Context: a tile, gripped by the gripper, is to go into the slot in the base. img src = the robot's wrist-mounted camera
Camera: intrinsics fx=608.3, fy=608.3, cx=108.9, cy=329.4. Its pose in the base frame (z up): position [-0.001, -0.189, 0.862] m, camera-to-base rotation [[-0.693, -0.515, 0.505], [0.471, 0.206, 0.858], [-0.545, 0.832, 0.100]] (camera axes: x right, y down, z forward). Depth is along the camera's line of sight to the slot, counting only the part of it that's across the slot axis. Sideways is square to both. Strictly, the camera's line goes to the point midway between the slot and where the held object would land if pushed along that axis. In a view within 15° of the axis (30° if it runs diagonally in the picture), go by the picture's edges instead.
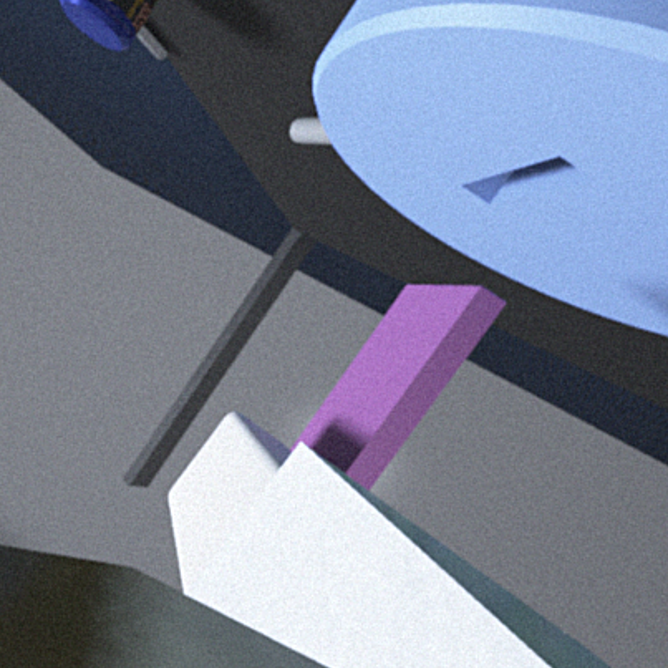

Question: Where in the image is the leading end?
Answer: (451, 291)
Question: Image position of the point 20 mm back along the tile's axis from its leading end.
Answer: (378, 393)
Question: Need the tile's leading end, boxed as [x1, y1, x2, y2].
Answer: [407, 284, 507, 302]
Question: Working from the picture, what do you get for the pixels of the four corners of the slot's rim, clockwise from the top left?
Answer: (460, 185), (559, 155), (598, 181), (489, 204)
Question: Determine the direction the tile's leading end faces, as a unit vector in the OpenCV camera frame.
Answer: [0.55, -0.83, -0.10]
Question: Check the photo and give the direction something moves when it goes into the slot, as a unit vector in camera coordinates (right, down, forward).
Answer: [0.55, -0.83, -0.10]
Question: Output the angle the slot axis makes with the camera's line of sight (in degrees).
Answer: 68
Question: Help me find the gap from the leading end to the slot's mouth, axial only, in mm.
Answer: 20
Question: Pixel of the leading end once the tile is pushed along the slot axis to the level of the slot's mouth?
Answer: (526, 186)
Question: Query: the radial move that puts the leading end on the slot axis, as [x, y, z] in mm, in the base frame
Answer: [1.0, -0.3, 0.0]
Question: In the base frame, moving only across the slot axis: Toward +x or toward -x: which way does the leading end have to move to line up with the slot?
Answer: +x
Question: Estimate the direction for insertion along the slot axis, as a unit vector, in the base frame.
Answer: [0.00, 0.00, -1.00]
